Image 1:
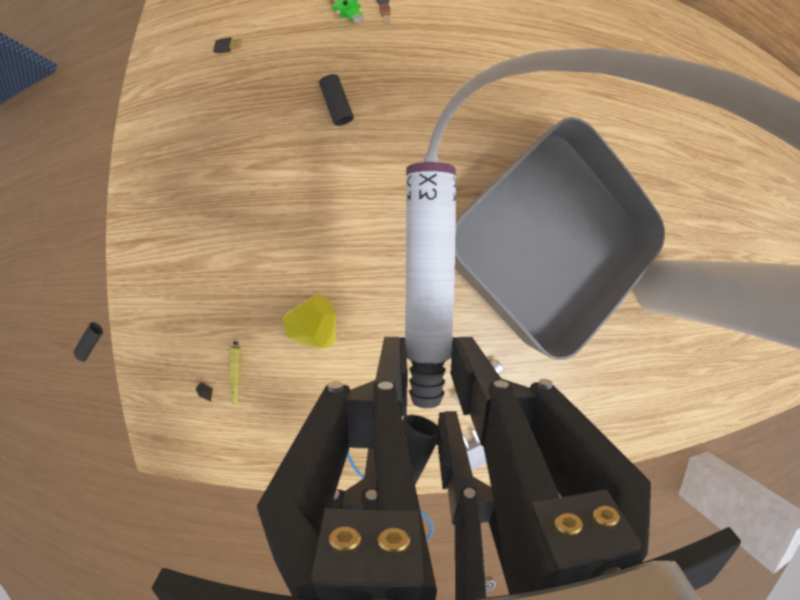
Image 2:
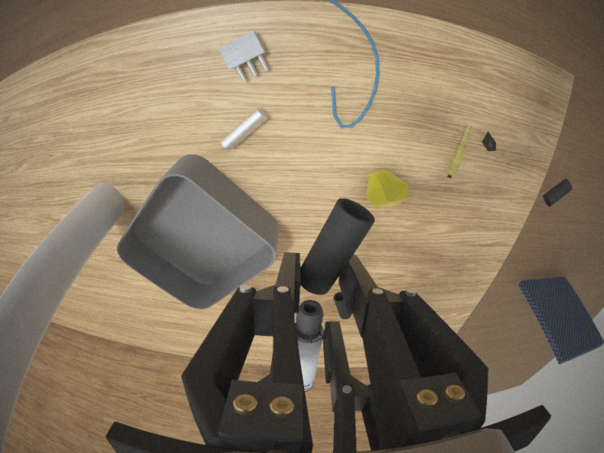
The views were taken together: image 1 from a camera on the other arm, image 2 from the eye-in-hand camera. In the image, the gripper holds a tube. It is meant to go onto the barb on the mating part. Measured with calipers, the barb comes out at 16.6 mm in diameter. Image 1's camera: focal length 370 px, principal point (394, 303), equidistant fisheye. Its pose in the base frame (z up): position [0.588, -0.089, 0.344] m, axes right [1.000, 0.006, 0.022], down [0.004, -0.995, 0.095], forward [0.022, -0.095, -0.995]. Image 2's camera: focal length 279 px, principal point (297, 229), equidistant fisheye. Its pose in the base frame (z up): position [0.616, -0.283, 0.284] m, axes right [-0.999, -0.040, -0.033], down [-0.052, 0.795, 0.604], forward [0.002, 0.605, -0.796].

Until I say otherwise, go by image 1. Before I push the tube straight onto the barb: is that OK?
No. Tilt the tube's rear end 20° right, pivoting on its leading end. Shift the tube 1 mm right and 7 mm to the near side. Then guide it straight on.
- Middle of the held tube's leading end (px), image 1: (422, 425)
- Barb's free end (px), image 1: (426, 402)
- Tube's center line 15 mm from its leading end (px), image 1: (411, 449)
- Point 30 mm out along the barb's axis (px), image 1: (423, 457)
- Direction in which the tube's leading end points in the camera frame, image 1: [0.36, -0.92, -0.17]
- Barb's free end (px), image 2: (310, 307)
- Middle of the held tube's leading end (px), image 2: (313, 281)
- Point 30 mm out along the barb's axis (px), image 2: (314, 270)
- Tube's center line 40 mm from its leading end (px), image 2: (346, 226)
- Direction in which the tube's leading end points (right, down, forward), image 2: [-0.39, 0.78, 0.49]
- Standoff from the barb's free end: 15 mm
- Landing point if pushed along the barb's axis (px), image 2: (311, 299)
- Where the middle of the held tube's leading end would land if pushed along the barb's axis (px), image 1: (423, 396)
